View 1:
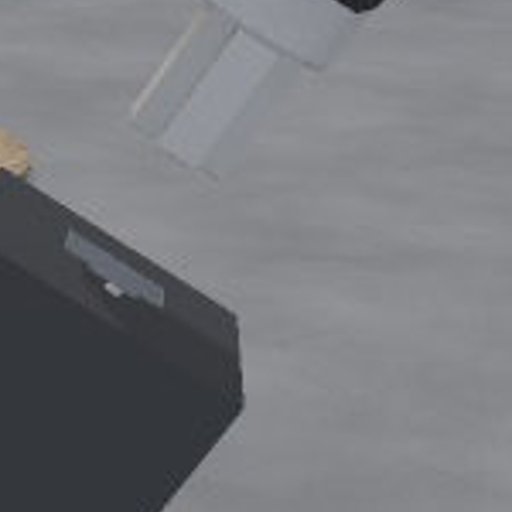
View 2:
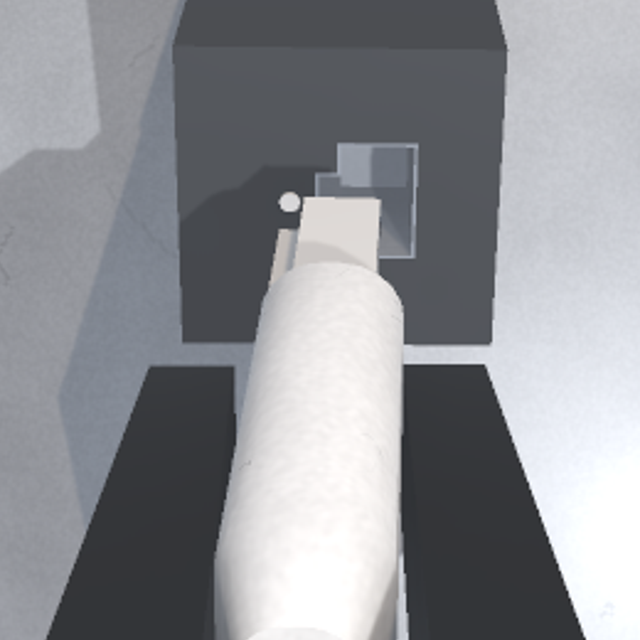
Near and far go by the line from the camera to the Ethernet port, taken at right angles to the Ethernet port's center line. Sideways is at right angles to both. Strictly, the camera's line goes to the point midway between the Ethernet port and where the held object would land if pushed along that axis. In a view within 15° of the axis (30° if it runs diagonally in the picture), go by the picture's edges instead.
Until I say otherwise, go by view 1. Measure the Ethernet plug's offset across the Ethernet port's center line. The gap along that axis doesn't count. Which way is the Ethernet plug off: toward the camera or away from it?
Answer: Toward the camera, 4 mm.

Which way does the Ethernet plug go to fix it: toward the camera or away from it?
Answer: Away from the camera, 4 mm.

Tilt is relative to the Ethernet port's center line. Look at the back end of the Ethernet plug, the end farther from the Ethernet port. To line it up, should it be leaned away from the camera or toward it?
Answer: Away

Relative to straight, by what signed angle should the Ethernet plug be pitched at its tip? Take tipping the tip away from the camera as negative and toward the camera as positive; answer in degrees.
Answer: +2°

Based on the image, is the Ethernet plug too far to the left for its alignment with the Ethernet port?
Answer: Yes
